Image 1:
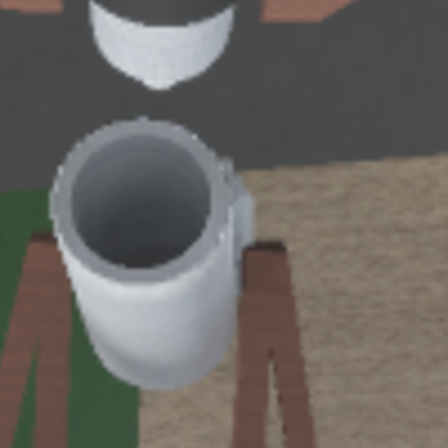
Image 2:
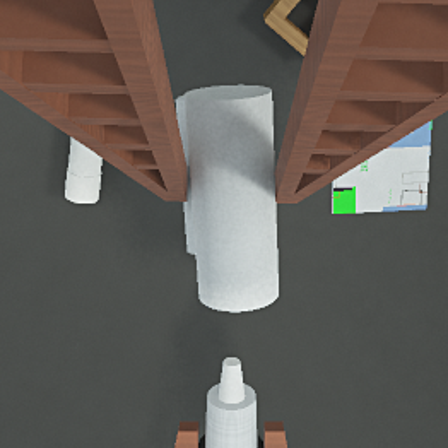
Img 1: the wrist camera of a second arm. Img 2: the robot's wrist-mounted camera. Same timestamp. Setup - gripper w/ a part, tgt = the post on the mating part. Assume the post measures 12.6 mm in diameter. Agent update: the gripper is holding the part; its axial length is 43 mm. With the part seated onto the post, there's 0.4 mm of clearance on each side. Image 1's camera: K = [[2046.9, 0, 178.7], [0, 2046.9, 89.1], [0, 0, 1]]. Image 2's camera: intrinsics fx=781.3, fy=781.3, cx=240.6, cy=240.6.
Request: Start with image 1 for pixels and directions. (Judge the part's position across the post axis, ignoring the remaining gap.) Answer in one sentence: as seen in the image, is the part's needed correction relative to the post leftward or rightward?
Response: Its needed correction is rightward.

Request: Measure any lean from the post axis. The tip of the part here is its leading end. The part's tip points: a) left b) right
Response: a

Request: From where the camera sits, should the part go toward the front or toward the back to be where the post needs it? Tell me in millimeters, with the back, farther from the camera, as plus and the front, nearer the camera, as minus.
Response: +4.6 mm

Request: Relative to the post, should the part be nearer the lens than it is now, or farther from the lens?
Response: Farther

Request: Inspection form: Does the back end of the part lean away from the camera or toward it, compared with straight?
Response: The back end leans 4° away from the camera.
